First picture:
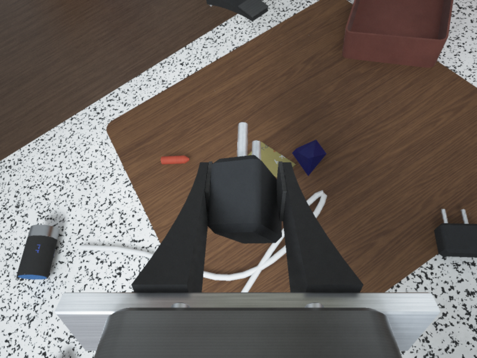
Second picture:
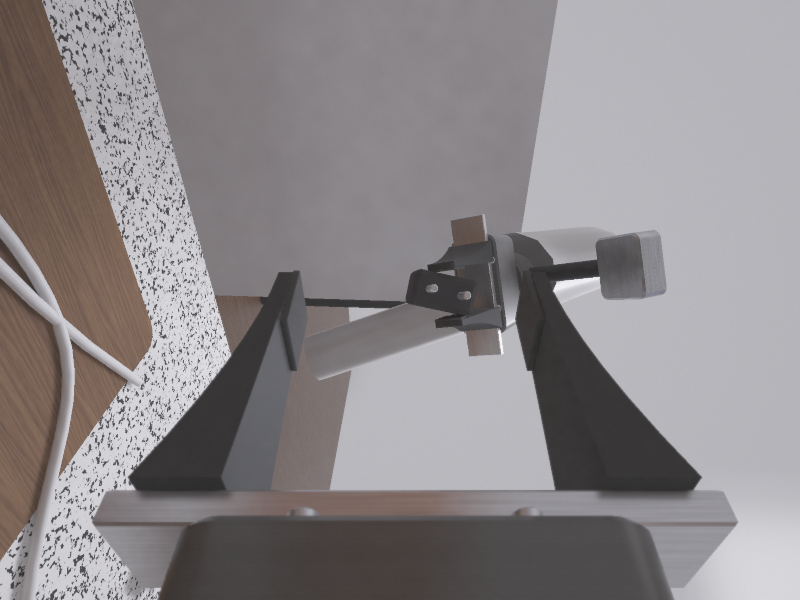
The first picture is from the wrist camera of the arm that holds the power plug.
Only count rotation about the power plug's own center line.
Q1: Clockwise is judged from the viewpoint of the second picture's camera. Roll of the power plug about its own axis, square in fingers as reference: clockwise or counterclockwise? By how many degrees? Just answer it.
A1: Clockwise, 20°
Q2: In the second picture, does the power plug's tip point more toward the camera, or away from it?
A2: Toward
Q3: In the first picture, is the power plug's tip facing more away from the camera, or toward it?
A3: Away
